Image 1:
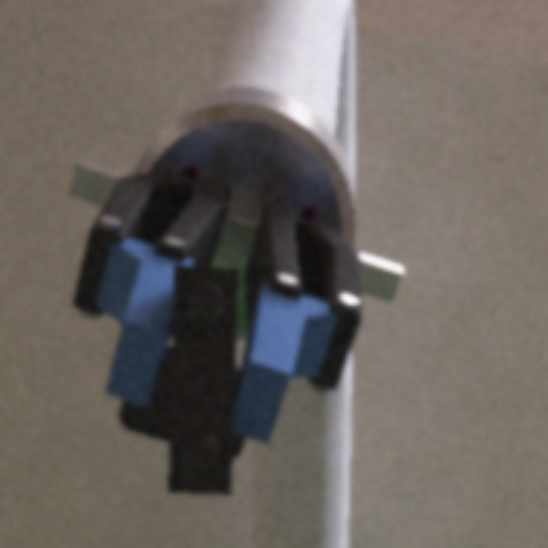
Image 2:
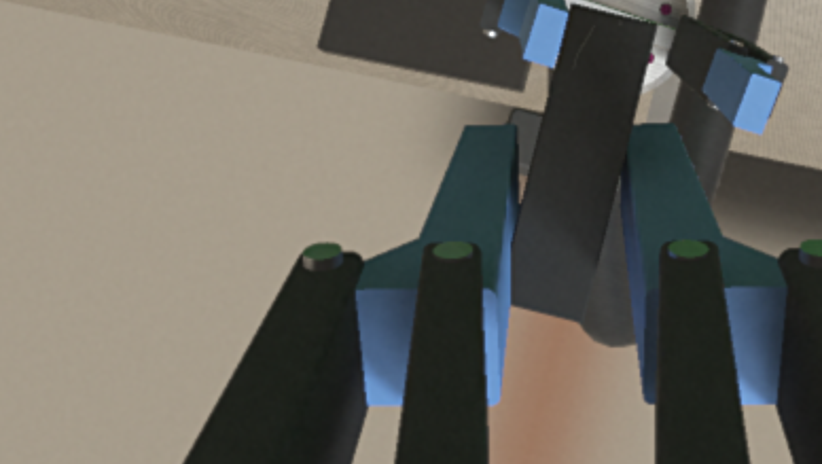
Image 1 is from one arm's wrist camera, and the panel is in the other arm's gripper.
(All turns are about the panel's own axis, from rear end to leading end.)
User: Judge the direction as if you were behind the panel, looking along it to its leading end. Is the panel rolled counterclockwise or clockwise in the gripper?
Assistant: Clockwise
